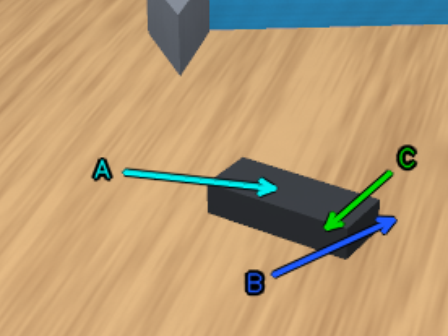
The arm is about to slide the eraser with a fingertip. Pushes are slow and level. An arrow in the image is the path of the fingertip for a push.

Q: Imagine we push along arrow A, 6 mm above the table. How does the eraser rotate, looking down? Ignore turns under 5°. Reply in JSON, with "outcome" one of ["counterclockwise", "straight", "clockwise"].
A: {"outcome": "clockwise"}
